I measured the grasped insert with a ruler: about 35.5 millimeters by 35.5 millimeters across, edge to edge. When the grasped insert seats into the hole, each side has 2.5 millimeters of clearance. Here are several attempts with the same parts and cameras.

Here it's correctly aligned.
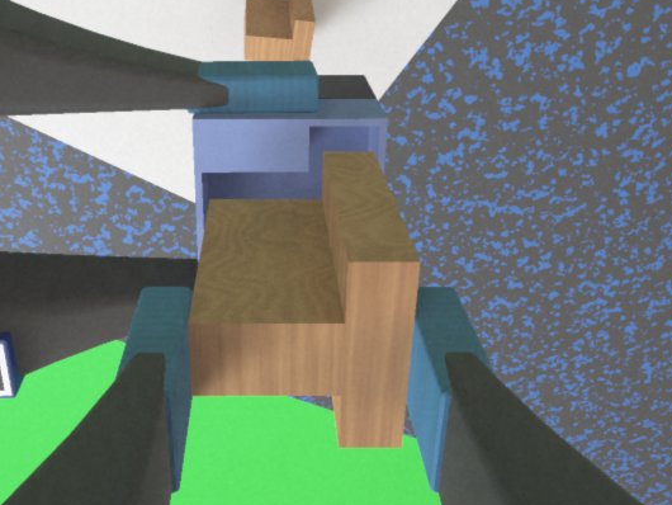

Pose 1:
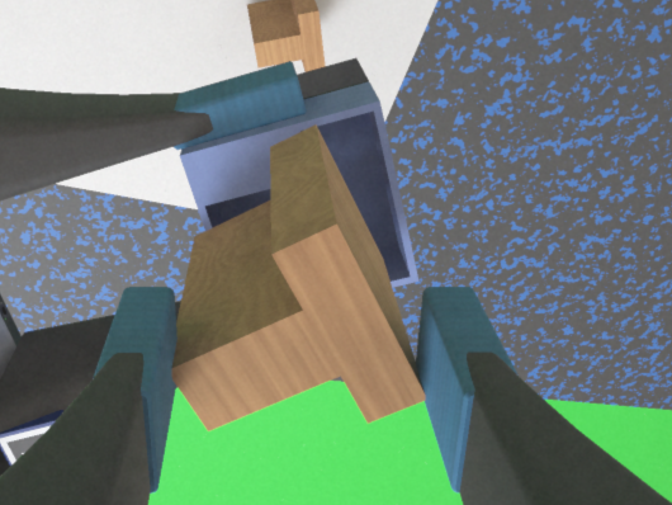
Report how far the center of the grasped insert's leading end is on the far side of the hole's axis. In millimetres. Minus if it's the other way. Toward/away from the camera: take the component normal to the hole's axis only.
1

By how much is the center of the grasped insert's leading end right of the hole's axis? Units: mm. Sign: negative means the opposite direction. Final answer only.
-6

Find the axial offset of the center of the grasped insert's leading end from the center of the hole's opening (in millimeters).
0 mm

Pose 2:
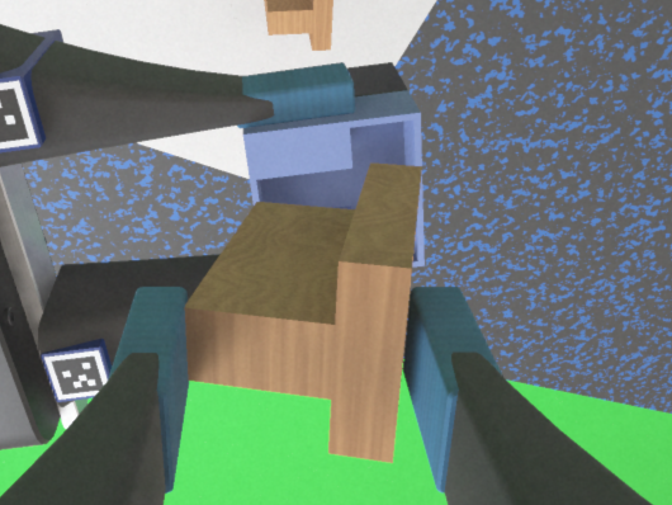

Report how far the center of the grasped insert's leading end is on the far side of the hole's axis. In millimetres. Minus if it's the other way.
-6

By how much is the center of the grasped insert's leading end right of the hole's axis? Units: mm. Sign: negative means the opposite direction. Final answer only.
-3

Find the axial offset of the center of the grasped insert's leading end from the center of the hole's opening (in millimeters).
29 mm
